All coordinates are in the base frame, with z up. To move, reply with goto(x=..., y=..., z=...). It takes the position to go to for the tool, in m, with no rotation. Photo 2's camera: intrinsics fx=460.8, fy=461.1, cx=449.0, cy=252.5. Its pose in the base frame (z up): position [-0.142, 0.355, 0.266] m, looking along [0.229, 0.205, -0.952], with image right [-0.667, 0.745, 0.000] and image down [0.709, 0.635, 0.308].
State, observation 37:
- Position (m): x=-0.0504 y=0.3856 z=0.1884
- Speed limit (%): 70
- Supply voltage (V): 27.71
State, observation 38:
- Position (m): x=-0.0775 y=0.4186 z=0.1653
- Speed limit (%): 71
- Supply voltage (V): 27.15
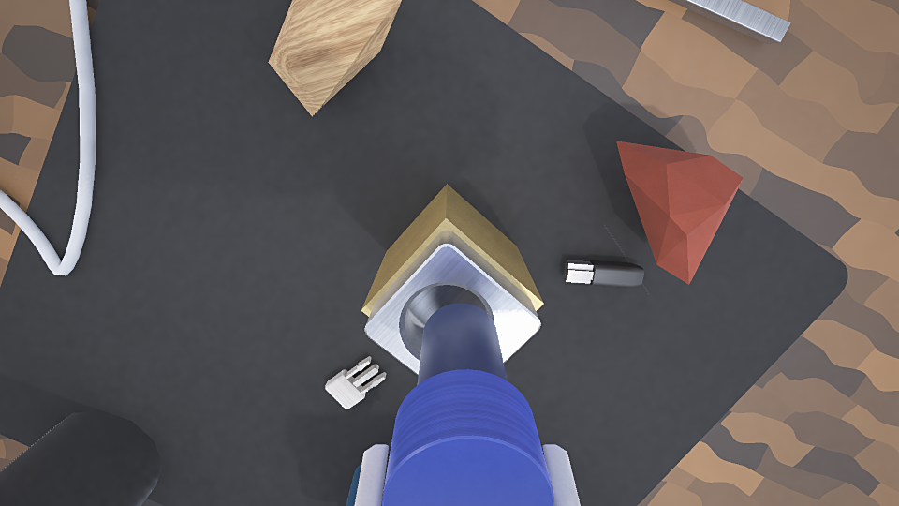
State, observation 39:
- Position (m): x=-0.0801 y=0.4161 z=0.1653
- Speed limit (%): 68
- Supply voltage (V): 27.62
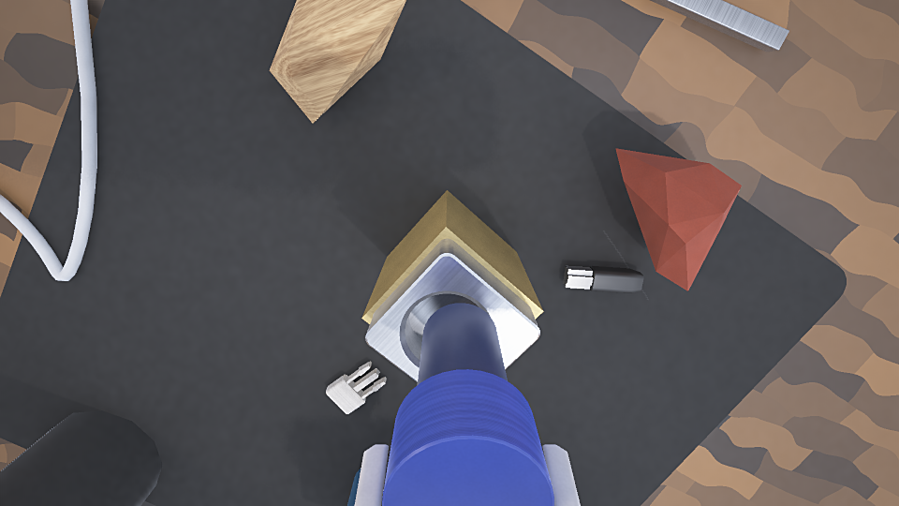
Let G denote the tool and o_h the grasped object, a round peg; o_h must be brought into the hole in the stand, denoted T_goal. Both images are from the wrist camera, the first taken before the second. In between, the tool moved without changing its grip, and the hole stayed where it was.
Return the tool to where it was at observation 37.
goto(x=-0.0504, y=0.3856, z=0.1884)

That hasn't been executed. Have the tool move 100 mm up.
goto(x=-0.0801, y=0.4161, z=0.2653)

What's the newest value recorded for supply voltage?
27.62 V
